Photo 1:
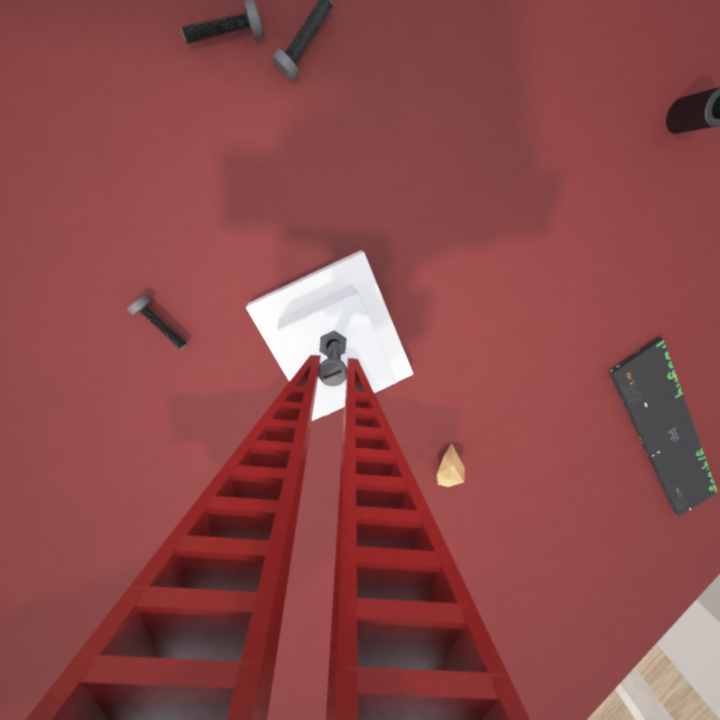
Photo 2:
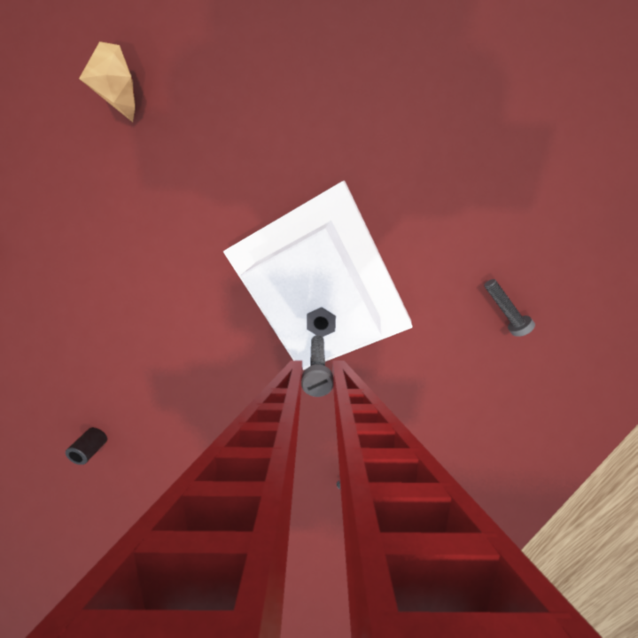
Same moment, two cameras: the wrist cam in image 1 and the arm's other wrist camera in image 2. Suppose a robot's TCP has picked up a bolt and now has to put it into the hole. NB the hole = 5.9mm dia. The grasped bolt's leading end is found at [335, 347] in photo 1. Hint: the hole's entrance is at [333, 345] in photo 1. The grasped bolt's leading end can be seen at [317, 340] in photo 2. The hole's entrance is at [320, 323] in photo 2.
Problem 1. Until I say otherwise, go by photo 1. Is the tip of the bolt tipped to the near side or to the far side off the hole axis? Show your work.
Tip at [335, 347]
20 mm back along its center line: [333, 366]
If it were straight, that would be at [341, 367]
The difference has a component of 2.5 px to the near side
At about 2.63 px/mm, that's 2.5 / 2.63 = 1.0 mm
Its rear end leans asin(1.0 / 20) = 3° that way, so its tip points to the far side
=> far side
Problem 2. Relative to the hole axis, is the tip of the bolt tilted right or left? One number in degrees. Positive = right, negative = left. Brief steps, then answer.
Tip at [335, 347]
20 mm back along its center line: [333, 366]
If it were straight, that would be at [341, 367]
The difference has a component of 8.0 px left
At about 2.89 px/mm, that's 8.0 / 2.89 = 2.8 mm
Its rear end leans asin(2.8 / 20) = 8° that way, so its tip points right
=> 8
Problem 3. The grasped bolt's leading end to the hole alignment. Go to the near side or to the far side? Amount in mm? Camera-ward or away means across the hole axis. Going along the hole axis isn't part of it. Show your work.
Photo 1: tip at [335, 347], hole at [333, 345]
Photo 2: tip at [317, 340], hole at [320, 323]
Let g be the gap along the axis, d the offset away from photo 1's camera, and s the offset to the right in photo 1
s ≈ 0.8 mm
In photo 1 it looks 0.9 mm out along the axis: 0.36 g + 0.93 d - 0.01 s = 0.9
In photo 2 it looks 6.3 mm out along the axis: 0.46 g - 0.72 d + 0.52 s = 6.3
Solving: g = 8.9 mm, d = -2.5 mm
=> 2.5 mm to the far side
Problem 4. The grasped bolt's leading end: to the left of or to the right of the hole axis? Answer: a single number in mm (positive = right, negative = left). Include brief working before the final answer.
Tip at [335, 347], hole at [333, 345]
Gap along the axis ≈ 8.9 mm
Pushed straight in, it lands at [333, 339]
Its miss has a component of 1.9 px right
Scale that way ≈ 2.39 px/mm
Offset = 1.9 / 2.39 = 0.8 mm
=> 0.8
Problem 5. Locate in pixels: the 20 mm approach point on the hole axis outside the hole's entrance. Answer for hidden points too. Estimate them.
[338, 364]
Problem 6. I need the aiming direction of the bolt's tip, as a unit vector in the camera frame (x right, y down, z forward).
[-0.02, -0.39, 0.92]
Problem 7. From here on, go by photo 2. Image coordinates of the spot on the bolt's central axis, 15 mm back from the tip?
[317, 363]
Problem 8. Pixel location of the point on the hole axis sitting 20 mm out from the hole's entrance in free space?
[312, 349]
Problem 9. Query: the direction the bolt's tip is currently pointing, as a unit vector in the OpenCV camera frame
[0.00, -0.44, 0.90]
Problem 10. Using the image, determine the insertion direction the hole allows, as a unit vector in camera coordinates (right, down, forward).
[0.15, -0.44, 0.89]
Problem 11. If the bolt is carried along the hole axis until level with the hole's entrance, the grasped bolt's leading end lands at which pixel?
[321, 329]
